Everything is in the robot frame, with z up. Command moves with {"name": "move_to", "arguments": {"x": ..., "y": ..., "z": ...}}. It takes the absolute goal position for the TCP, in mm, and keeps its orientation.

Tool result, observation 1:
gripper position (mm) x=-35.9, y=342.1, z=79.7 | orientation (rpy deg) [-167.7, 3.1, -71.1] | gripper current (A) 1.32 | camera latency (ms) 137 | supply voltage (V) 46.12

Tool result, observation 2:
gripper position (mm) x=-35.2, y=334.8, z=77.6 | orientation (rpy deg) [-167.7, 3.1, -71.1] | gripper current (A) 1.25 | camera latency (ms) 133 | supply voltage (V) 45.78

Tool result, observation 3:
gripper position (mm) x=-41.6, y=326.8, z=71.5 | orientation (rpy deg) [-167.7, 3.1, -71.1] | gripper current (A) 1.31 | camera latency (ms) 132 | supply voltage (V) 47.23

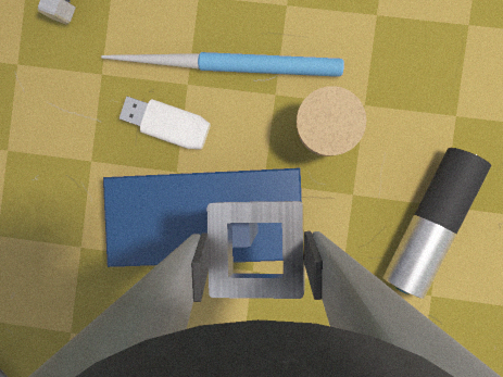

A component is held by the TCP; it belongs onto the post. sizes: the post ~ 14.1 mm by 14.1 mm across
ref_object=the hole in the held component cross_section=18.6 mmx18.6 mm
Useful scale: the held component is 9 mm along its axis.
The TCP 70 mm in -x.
{"name": "move_to", "arguments": {"x": -111.6, "y": 326.8, "z": 71.5}}
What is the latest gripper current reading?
1.31 A
